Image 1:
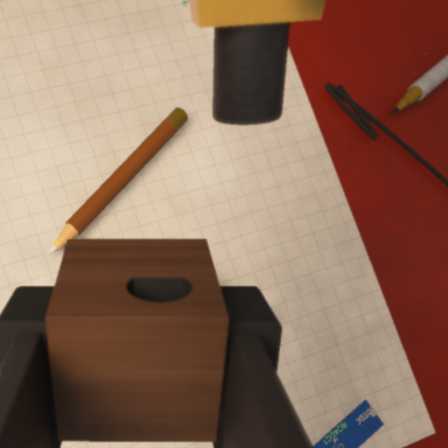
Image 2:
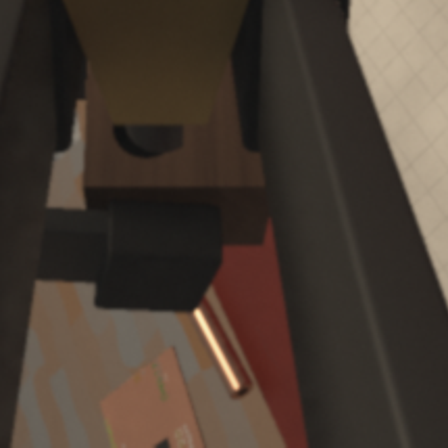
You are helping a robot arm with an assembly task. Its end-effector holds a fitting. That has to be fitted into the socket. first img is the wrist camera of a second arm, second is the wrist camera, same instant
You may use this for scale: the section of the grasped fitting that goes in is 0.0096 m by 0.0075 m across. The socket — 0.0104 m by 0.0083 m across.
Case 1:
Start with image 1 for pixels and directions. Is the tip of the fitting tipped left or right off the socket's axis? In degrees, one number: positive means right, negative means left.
3

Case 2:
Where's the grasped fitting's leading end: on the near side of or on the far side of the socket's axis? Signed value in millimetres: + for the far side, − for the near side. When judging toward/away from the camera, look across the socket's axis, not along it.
3.7
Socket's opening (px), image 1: (159, 286)
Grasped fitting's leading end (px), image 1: (246, 117)
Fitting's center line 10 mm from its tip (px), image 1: (251, 36)
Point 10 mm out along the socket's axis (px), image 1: (160, 227)
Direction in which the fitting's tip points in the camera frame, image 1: [0.06, 0.84, 0.54]
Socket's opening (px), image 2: (146, 126)
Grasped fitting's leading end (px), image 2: (161, 121)
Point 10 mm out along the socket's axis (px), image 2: (145, 96)
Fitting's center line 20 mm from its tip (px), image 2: (158, 31)
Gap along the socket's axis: 25.3 mm
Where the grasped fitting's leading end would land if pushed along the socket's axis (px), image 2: (161, 199)
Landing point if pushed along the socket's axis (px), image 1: (230, 279)

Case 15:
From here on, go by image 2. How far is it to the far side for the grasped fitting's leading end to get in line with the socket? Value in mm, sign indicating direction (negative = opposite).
11.8

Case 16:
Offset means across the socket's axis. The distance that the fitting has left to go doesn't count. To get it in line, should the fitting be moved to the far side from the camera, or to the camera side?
To the far side from the camera, 11.8 mm.
